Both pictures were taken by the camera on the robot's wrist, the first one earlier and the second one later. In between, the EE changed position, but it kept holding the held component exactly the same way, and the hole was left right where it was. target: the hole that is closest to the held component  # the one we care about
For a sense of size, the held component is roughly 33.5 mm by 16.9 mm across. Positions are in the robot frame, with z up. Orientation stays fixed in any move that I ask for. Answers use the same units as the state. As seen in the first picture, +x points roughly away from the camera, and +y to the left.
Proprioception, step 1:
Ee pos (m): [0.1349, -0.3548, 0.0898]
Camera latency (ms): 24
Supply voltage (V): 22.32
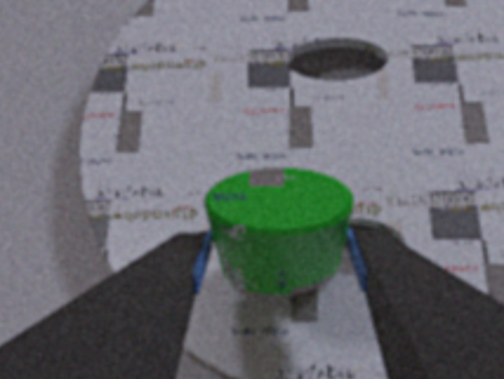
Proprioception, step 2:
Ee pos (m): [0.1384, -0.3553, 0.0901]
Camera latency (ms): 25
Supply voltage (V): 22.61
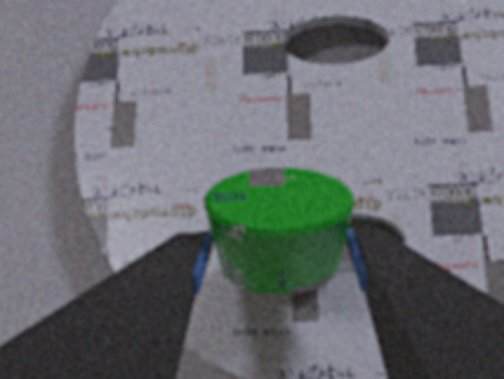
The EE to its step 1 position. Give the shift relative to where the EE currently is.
[-0.0035, 0.0005, -0.0003]
